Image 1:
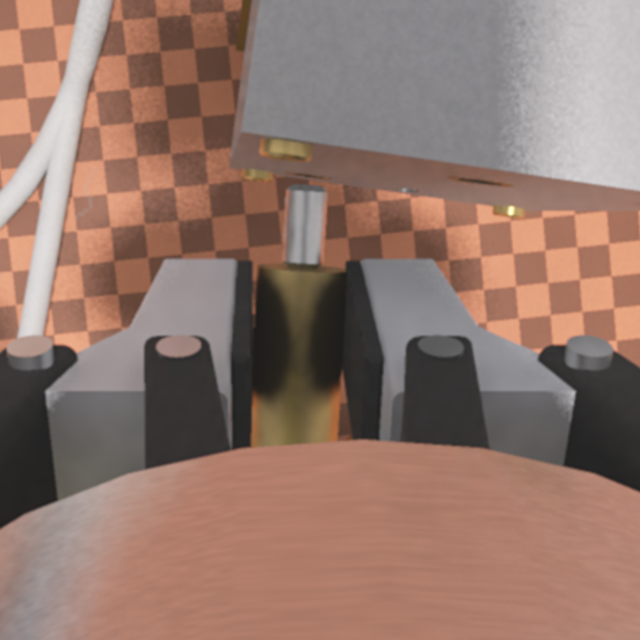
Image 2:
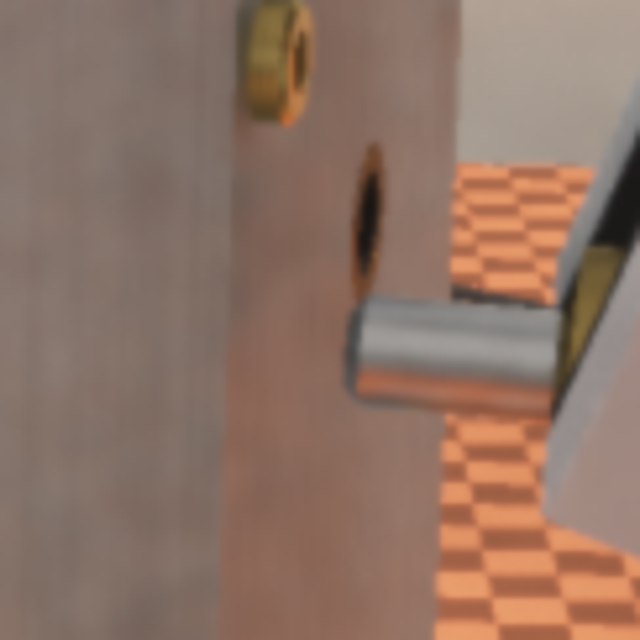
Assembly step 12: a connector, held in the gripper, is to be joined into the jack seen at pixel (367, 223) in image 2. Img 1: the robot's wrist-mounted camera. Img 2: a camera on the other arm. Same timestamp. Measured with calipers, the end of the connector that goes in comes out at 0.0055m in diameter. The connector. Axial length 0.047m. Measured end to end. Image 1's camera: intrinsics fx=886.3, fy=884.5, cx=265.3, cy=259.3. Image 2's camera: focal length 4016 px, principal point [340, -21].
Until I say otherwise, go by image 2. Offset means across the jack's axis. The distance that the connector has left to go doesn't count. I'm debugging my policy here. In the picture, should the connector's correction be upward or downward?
Upward

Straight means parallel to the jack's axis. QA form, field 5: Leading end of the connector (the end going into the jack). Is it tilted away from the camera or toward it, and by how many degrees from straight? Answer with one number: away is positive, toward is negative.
-5.3°

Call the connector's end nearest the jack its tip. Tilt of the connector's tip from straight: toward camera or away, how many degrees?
Toward, 5.3°

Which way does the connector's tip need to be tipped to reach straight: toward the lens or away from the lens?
Away from the lens, by 5.3°.

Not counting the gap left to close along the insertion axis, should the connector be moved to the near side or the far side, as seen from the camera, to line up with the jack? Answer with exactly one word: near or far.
far

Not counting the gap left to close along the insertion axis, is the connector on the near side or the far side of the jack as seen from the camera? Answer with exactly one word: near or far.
near
